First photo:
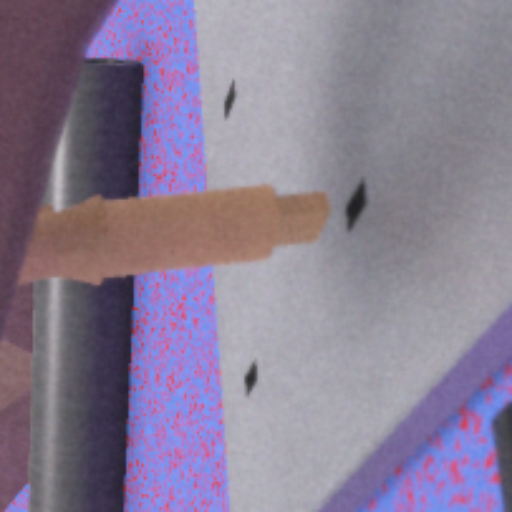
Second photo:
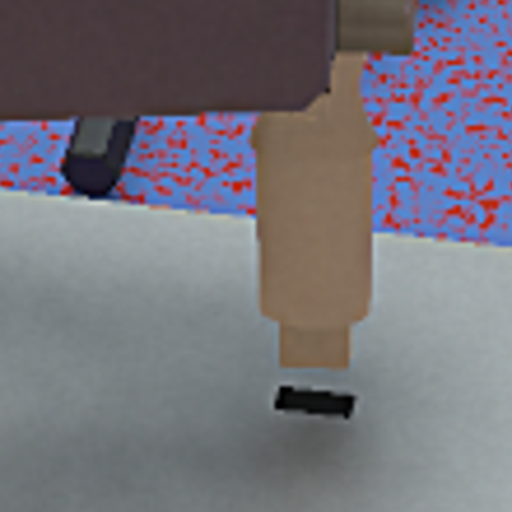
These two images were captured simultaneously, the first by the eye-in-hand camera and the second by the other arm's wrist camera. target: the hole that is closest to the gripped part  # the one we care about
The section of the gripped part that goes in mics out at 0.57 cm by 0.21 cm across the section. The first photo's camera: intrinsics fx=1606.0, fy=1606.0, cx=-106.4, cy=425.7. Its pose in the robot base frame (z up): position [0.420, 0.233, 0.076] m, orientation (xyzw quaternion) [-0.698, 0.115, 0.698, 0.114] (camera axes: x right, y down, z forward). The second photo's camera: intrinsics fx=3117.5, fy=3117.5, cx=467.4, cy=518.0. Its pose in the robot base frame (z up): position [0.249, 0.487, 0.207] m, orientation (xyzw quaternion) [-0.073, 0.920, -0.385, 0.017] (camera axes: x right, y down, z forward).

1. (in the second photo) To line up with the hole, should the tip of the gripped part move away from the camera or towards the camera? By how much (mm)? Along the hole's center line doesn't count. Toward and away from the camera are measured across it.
Towards, 1 mm
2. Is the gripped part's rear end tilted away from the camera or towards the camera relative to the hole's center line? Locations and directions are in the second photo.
Away
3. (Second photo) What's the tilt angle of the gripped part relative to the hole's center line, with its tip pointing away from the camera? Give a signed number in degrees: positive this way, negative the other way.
-7
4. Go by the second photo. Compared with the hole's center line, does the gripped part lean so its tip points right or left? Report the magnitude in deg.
0°
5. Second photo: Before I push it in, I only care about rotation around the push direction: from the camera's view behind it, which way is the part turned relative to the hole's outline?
Counterclockwise
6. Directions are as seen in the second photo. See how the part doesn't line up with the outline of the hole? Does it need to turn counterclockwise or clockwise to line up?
clockwise
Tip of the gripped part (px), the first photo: [321, 216]
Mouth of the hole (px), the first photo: [355, 205]
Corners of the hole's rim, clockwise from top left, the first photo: [364, 175], [367, 203], [348, 234], [345, 207]
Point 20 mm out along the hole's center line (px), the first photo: [141, 205]
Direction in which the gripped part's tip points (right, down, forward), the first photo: [0.99, -0.11, 0.06]
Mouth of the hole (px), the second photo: [314, 402]
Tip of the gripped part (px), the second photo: [315, 361]
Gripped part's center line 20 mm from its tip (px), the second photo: [313, 150]
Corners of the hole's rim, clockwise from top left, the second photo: [279, 385], [356, 395], [350, 418], [272, 409]
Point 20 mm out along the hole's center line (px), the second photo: [312, 213]
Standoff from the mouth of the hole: 3 mm
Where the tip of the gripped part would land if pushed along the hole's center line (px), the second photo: [315, 391]
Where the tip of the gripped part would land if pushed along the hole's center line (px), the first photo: [357, 216]
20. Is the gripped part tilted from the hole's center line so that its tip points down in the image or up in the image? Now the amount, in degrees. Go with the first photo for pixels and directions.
Up, 6°
